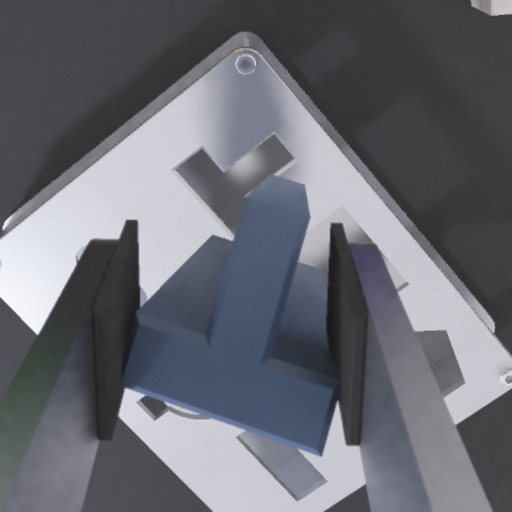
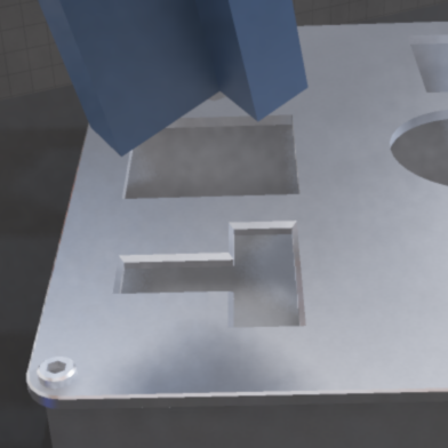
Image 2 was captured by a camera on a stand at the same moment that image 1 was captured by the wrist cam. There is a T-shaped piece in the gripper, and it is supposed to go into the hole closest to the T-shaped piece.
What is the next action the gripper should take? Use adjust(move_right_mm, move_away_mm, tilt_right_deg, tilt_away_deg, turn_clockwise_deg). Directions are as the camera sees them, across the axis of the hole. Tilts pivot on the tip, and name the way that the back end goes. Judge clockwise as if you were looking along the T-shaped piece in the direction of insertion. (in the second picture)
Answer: adjust(3.0, -8.2, 10, 18, 35)
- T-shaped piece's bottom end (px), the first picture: (271, 233)
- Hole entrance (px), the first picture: (245, 177)
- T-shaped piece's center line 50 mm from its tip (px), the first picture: (263, 260)
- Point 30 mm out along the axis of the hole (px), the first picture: (245, 217)
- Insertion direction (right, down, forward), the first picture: [0.01, -0.23, 0.97]
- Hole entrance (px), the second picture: (208, 271)
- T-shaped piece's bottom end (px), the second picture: (181, 97)
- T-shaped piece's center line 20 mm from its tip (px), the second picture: (154, 10)
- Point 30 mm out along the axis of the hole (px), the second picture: (200, 130)
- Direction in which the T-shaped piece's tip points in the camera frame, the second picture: [0.20, 0.59, 0.78]
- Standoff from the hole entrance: 33 mm
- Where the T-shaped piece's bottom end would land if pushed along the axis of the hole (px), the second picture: (191, 249)
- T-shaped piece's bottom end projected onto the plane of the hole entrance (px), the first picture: (268, 188)
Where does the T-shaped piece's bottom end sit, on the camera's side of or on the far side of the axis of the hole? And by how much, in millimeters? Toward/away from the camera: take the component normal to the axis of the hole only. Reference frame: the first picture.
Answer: Far side, 4 mm
